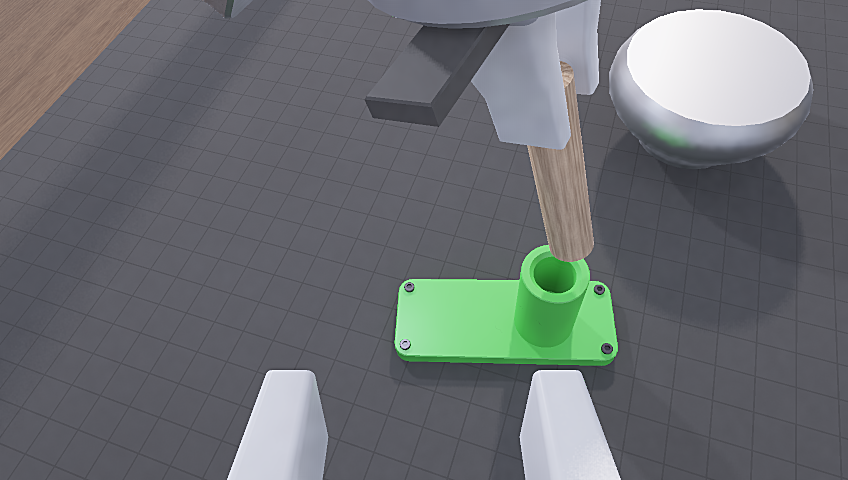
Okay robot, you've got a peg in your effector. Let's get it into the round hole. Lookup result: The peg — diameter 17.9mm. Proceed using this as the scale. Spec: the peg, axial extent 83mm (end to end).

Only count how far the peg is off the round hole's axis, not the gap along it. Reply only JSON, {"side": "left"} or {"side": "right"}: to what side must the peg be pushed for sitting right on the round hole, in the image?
{"side": "left"}
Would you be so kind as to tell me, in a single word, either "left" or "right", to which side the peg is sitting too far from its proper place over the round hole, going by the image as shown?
right
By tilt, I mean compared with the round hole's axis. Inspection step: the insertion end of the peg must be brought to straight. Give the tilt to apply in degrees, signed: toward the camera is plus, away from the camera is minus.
-2.2°
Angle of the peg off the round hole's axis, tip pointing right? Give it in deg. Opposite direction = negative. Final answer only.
14.6
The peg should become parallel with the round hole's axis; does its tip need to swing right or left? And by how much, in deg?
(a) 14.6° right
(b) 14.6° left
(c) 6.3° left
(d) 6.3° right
b
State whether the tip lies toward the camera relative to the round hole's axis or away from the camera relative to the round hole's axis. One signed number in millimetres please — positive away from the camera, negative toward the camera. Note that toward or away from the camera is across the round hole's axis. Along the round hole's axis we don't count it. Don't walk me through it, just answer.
7.2
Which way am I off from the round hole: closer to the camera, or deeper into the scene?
Deeper into the scene.
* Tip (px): (571, 244)
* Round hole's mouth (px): (555, 272)
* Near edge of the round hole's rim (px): (550, 290)
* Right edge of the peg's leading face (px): (593, 246)
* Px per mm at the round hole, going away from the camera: 2.0
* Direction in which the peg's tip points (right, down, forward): [0.29, 0.62, 0.73]
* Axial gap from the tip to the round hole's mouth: 13.2 mm
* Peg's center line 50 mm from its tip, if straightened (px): (593, 164)
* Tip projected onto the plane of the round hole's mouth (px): (566, 260)
